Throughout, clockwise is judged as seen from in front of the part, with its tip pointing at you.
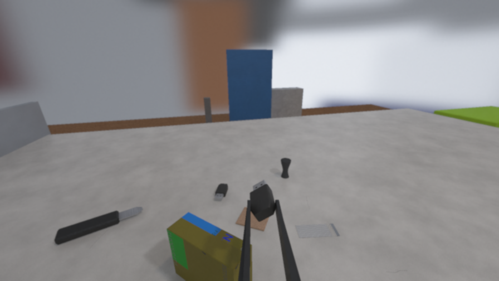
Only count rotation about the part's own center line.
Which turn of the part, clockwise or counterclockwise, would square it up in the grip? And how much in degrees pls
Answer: Counterclockwise, 31°
